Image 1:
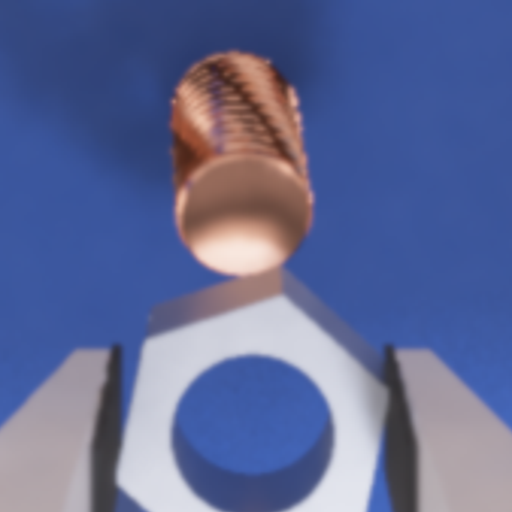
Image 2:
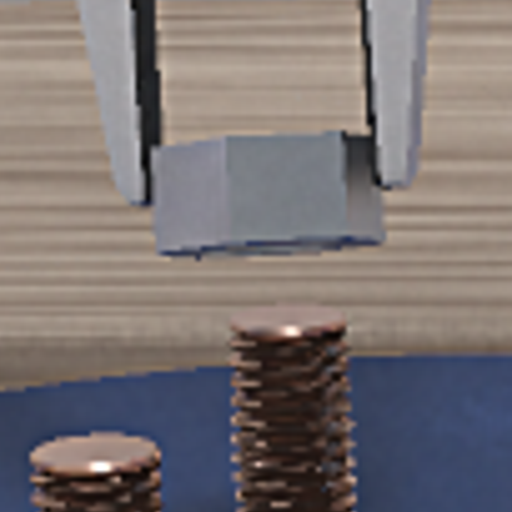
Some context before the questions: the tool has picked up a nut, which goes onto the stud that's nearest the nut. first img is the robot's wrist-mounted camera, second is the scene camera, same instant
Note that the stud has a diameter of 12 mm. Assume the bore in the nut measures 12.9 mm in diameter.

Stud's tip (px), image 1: [244, 216]
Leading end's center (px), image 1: [252, 395]
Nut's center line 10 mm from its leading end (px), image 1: [252, 435]
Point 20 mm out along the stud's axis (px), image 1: [258, 344]
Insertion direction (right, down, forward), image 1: [-0.05, -0.27, 0.96]
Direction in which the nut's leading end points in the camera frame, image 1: [0.00, 0.00, 1.00]
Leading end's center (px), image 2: [271, 250]
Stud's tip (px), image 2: [287, 316]
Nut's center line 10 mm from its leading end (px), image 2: [264, 144]
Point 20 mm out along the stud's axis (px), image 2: [277, 113]
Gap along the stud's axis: 9.1 mm
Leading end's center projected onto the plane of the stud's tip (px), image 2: [275, 344]
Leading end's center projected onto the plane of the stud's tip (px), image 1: [246, 335]
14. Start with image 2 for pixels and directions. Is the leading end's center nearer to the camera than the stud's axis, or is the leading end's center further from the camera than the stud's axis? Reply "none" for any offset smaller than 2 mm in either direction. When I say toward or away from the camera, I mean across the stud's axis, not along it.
Nearer
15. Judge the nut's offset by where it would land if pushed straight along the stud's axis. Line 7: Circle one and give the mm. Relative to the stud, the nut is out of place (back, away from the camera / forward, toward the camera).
Forward, toward the camera, 11.3 mm
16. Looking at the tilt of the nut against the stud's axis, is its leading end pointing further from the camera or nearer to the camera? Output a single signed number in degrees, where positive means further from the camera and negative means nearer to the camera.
-16
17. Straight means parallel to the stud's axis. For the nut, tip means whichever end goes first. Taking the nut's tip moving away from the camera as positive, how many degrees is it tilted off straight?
-16°
